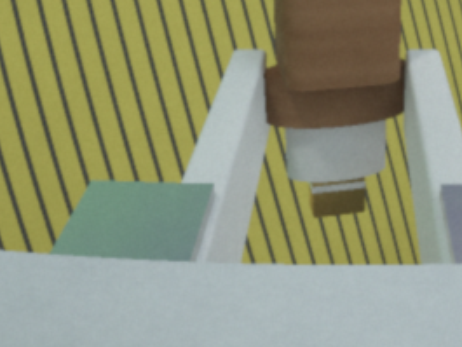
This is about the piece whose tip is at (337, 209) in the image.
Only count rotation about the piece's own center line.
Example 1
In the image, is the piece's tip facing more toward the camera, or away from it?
Away

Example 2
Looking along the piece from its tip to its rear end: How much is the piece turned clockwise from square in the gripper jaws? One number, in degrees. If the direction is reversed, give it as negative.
+13

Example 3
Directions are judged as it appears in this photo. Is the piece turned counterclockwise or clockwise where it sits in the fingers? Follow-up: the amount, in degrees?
13° counterclockwise
